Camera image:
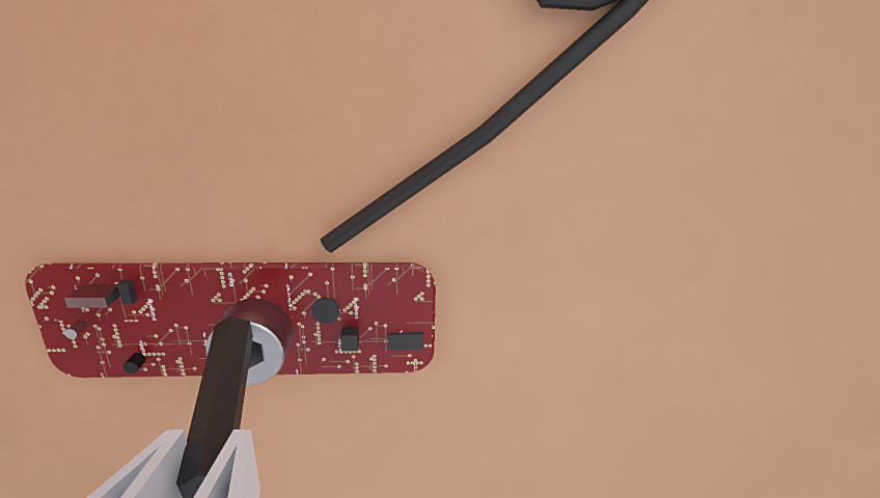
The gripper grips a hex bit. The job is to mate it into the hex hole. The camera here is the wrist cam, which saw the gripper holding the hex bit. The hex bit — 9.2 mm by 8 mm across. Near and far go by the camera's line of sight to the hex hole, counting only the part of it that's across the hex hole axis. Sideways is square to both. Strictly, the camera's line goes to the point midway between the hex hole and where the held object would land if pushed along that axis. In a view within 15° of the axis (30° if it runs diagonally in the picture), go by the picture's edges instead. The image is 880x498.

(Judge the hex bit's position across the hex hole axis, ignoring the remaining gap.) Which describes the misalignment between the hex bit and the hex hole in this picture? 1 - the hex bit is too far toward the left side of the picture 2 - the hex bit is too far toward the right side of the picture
1

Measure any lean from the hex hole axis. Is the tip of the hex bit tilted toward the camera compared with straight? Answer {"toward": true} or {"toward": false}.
{"toward": true}

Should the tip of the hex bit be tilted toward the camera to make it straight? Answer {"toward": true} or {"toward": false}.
{"toward": false}

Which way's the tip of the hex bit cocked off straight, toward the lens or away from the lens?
Toward

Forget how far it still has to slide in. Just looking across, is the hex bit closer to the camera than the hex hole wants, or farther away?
closer

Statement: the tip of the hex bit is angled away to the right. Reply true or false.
false

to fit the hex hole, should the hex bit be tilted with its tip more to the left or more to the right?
right
